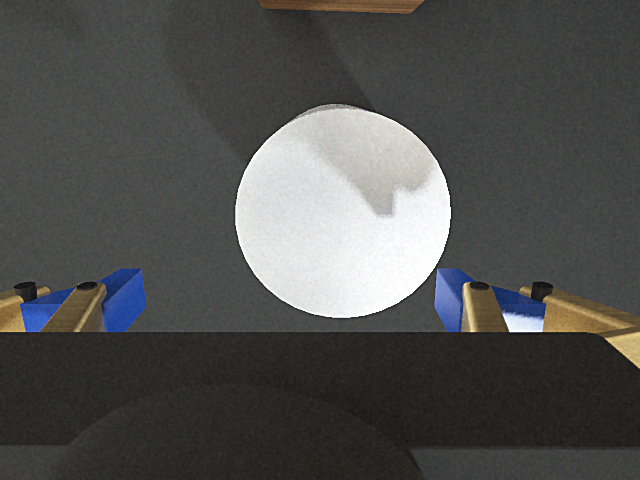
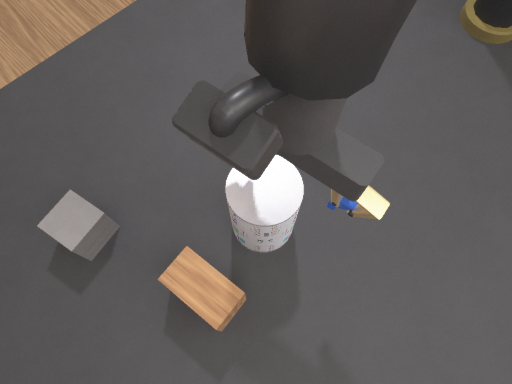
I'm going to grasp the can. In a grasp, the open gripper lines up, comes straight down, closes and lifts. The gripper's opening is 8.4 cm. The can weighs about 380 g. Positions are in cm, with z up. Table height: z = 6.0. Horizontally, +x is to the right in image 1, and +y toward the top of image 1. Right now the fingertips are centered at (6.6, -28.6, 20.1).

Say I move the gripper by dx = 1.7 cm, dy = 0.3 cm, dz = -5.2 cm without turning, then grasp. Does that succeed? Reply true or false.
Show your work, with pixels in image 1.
Open fingertips: (236, 228) and (449, 227)
Their height above the table: 8.9 cm
Way in: clear.
The fingers overlap it by 2.1 cm from their tips.
Width at the pads: 7.3 cm
Once gripped, the pads press on it head-on.
Weight: about 380 g
Center of mass: (338, 189), 0.9 cm horizontally from the middle of where it's gripped
The pads can hold that.
Answer: true

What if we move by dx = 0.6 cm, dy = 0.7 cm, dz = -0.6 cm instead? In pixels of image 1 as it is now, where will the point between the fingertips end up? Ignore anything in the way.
(311, 259)

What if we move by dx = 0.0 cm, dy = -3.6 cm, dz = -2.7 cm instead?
(296, 349)
